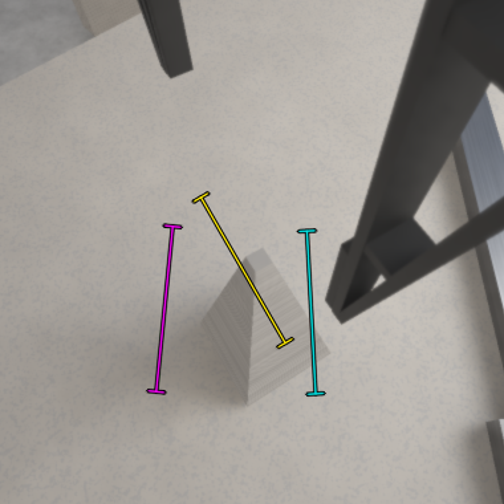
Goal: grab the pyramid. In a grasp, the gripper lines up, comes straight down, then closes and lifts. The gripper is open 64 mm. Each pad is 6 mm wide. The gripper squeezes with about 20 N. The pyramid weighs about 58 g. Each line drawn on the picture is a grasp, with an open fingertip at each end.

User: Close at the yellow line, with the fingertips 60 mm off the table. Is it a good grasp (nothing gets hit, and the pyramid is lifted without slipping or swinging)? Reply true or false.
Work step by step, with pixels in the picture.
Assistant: Open fingertips: (200, 197) and (285, 343)
Way in: clear.
The fingers overlap it by 26 mm from their tips.
Width at the pads: 17 mm
Once gripped, the pads press on it about 15° from head-on.
Weight: about 58 g
Center of mass: (263, 322), 2 mm horizontally from the middle of where it's gripped
The pads can hold that.
Answer: true
